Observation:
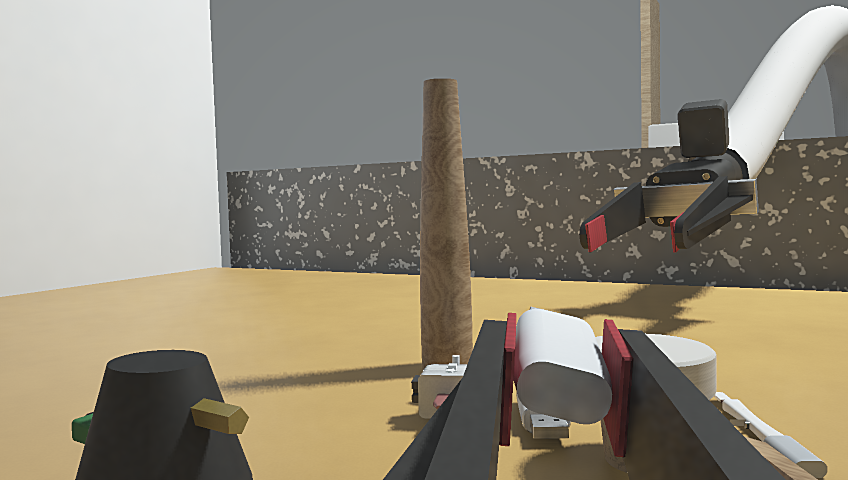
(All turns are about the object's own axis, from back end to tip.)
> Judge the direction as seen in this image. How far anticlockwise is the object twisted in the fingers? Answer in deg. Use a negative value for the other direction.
-10

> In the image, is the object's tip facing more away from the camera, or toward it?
away
